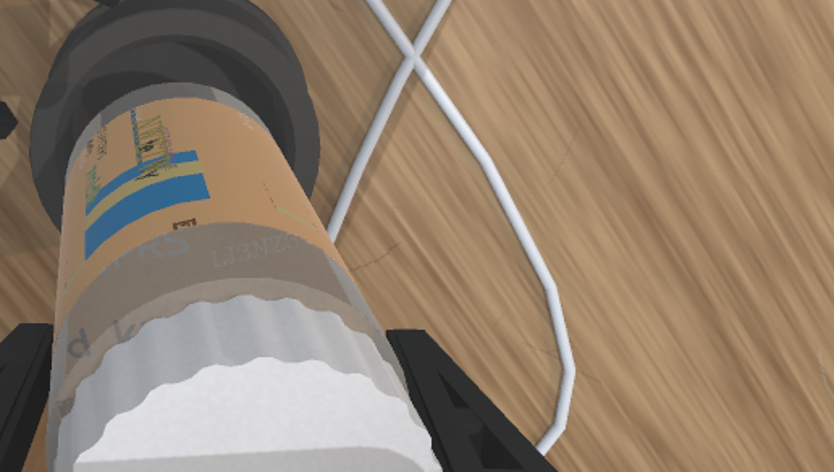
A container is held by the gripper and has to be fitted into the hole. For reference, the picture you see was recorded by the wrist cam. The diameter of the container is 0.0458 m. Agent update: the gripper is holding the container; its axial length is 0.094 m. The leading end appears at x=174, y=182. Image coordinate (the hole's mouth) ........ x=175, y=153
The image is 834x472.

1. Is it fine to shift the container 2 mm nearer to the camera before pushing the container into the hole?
No. Tilt the container's rear end 6 deg to the left and 3 deg nearer to the camera, pivoting on its leading end. Then make that move, and guide it straight in.
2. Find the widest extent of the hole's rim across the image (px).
223 px
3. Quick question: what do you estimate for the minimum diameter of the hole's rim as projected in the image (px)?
211 px
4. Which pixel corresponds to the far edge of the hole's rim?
x=171, y=256
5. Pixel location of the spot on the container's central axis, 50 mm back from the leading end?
x=203, y=309
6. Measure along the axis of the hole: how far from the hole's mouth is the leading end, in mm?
13 mm
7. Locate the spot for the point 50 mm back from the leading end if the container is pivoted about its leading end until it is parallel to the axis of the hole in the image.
x=169, y=292
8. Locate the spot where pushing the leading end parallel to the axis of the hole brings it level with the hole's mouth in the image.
x=175, y=162
